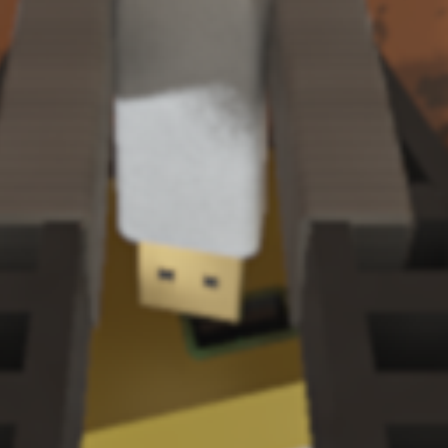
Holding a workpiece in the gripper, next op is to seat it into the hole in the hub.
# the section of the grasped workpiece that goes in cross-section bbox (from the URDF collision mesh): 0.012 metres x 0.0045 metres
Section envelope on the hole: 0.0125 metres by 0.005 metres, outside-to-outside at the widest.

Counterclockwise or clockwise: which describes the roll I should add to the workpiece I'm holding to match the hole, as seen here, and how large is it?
Counterclockwise, 24°.
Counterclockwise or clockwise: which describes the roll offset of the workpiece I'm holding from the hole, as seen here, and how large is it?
Clockwise, 24°.
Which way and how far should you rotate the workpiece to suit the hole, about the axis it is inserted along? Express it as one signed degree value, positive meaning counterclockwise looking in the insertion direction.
+24°
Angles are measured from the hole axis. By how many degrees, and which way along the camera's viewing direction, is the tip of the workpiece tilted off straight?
6° toward the camera
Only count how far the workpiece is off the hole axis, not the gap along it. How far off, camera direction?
1 mm too close to the camera.
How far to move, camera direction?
1 mm away from the camera.
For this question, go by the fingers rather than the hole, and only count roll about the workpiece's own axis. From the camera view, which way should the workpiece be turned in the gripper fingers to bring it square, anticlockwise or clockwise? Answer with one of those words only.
anticlockwise
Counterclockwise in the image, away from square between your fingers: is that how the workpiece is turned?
No
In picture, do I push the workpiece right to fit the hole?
Yes
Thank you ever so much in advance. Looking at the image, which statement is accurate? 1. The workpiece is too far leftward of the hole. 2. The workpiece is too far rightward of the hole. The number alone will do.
1
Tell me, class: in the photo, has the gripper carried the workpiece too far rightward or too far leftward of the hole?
It has carried it too far leftward.
